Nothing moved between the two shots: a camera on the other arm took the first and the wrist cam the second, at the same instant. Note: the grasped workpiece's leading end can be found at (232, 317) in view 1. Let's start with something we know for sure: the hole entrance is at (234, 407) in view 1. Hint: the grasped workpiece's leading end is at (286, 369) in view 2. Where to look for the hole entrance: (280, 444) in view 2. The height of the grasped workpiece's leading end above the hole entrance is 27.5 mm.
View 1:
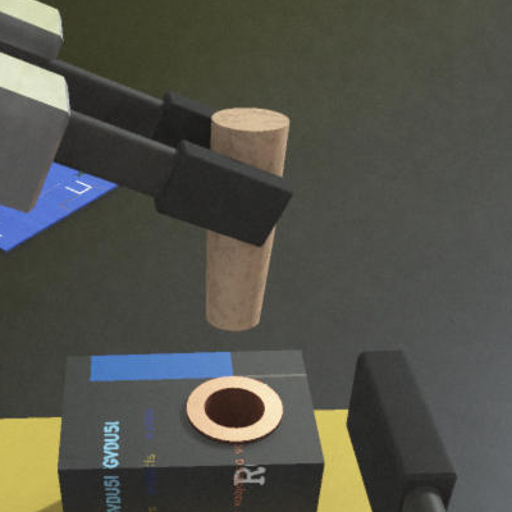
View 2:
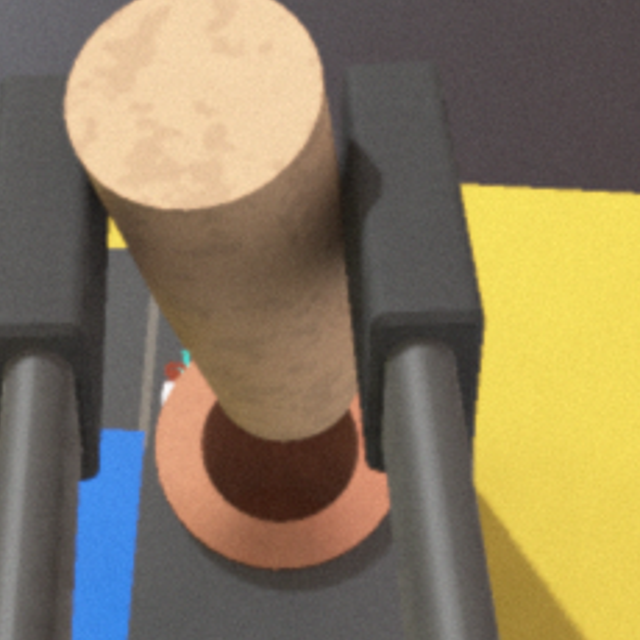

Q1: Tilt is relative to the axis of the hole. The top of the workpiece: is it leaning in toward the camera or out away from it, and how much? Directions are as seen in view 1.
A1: Out away from the camera, 9 degrees
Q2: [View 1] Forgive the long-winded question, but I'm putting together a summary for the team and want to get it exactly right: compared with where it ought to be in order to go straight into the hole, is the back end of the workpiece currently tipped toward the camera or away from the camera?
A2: Away
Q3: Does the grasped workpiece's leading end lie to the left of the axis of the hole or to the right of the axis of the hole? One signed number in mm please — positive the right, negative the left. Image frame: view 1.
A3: -1.5
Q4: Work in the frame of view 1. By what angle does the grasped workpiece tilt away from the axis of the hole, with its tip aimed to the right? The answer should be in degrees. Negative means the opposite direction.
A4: -2
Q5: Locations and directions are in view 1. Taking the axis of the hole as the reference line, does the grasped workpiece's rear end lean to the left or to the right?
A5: Right
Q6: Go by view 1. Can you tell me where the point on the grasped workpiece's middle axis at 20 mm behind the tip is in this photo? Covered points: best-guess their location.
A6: (240, 233)
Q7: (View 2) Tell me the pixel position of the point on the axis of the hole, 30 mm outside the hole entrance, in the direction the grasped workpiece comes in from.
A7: (286, 340)
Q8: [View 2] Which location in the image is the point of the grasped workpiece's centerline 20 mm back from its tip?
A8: (251, 264)
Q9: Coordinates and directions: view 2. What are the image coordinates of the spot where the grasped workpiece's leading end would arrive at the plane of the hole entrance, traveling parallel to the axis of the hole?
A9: (281, 460)
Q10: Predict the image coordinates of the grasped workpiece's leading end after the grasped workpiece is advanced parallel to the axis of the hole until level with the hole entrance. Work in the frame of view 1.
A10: (228, 408)
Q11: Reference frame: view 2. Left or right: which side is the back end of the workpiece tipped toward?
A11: Left
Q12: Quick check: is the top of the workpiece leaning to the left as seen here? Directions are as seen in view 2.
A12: Yes.
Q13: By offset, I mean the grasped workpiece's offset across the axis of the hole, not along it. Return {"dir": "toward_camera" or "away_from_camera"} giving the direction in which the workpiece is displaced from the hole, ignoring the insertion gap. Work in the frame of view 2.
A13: {"dir": "toward_camera"}
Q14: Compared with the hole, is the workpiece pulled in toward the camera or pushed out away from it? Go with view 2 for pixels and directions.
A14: Pulled in
